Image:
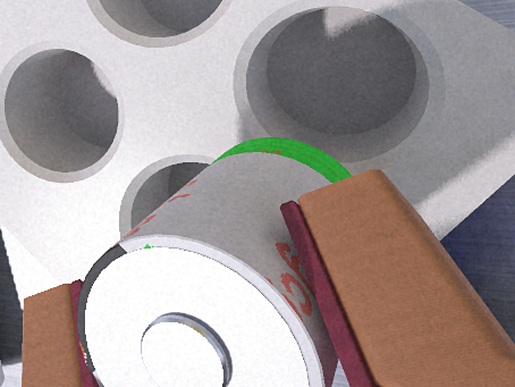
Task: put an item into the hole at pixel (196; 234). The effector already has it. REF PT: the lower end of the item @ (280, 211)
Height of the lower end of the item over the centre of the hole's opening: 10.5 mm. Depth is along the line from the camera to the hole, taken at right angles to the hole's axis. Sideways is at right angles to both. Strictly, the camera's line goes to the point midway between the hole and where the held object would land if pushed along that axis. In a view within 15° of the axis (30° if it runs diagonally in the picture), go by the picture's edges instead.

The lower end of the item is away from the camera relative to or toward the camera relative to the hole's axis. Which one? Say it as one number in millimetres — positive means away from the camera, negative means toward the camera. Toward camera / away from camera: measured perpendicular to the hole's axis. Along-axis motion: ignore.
-16.2

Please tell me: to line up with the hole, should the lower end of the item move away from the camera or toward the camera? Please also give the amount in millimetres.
away, 16.2 mm
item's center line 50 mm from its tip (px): (184, 356)
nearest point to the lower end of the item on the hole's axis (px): (184, 251)

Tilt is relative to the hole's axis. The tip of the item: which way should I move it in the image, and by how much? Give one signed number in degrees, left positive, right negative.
3°
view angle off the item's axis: 22 degrees
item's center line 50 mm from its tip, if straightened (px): (225, 346)
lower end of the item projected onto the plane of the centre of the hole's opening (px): (287, 196)

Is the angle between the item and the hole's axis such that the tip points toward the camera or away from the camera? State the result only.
toward
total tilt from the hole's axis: 5 degrees
